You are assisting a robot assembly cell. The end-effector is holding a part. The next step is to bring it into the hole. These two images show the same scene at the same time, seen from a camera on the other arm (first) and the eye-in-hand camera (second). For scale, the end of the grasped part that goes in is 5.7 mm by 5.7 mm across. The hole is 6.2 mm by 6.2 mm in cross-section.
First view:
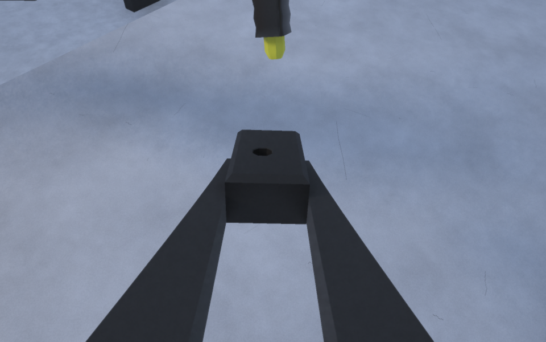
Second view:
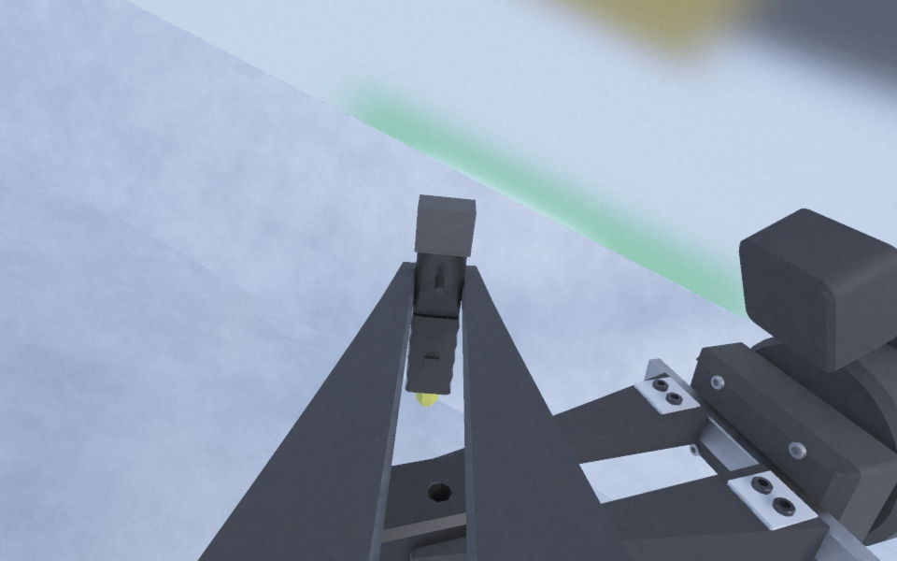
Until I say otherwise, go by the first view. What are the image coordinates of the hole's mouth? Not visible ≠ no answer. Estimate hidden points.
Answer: x=262, y=151
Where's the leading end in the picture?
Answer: x=275, y=58
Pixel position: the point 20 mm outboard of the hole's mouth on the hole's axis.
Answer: x=263, y=90
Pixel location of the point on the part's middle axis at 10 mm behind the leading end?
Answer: x=272, y=21
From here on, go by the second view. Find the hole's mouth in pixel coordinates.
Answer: x=439, y=491
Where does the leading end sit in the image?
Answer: x=426, y=401
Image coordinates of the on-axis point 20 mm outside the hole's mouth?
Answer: x=443, y=435
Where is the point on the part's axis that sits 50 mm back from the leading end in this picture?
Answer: x=445, y=222
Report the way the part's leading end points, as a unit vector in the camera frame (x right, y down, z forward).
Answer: [-0.10, 0.84, 0.52]
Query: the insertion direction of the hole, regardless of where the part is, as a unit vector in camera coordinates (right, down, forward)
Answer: [-0.06, 0.90, 0.44]
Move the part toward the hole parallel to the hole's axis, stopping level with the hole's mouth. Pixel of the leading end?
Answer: x=422, y=484
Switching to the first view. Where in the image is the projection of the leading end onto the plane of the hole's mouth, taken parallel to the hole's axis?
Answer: x=272, y=147
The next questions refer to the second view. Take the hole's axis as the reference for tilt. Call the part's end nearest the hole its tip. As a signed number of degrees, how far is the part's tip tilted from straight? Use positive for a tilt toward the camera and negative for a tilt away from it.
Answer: -6°
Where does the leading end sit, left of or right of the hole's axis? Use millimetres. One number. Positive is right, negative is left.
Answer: -5
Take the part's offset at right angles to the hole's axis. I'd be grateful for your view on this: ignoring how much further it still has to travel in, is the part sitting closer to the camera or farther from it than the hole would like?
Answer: farther
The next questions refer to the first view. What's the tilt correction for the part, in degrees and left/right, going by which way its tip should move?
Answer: 6° left
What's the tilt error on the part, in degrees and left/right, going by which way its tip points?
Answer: 6° right
